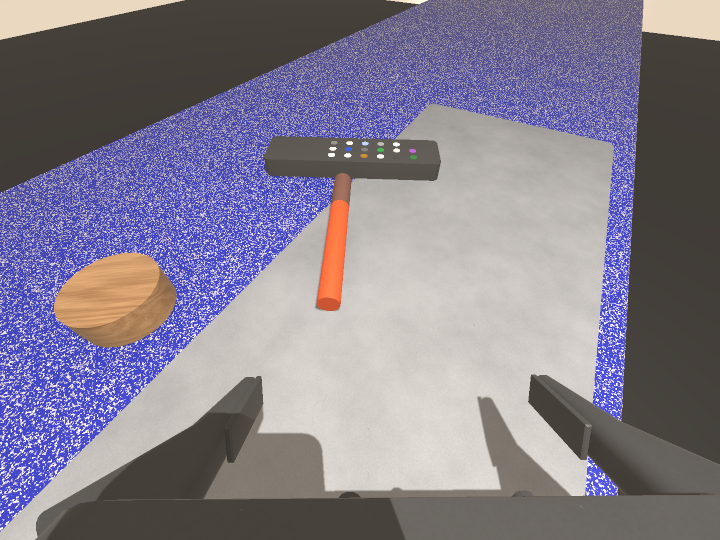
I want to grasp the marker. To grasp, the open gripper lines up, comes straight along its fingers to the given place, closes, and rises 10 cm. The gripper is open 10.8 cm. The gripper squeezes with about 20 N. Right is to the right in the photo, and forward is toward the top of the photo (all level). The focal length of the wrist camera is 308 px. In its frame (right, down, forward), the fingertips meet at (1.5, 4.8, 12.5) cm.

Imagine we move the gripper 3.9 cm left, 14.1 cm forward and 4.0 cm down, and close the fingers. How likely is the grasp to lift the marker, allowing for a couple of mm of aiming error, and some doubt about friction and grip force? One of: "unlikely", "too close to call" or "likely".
likely

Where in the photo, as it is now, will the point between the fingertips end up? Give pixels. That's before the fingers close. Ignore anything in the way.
(329, 226)
